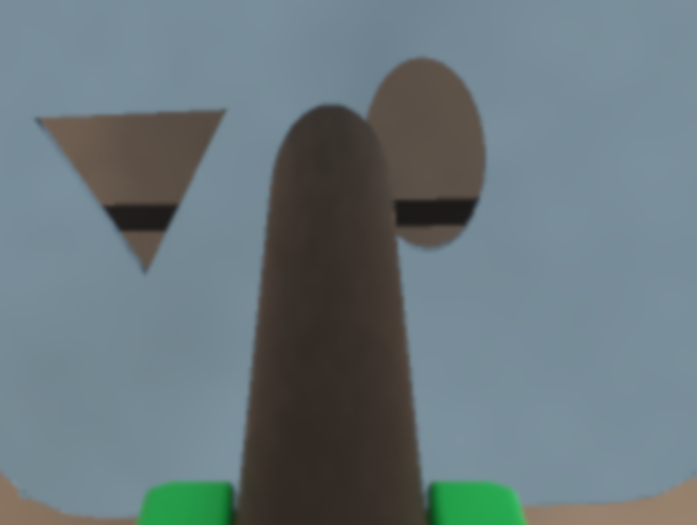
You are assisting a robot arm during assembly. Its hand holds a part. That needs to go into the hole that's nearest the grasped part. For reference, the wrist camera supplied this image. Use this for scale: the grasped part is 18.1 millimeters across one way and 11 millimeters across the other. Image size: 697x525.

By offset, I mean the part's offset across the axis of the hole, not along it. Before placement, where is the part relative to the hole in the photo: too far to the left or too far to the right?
It's too far to the left.
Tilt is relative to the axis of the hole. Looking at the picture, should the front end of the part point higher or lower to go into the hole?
lower
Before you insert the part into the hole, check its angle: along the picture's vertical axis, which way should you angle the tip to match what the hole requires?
Down
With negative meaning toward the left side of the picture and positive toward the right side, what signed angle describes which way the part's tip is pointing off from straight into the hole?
-3°
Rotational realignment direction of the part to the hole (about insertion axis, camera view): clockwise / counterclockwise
counterclockwise
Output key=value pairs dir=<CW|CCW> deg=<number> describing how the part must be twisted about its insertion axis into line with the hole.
dir=CCW deg=3
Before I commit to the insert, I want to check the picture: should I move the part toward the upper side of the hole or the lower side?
Move it toward the upper side in the picture.
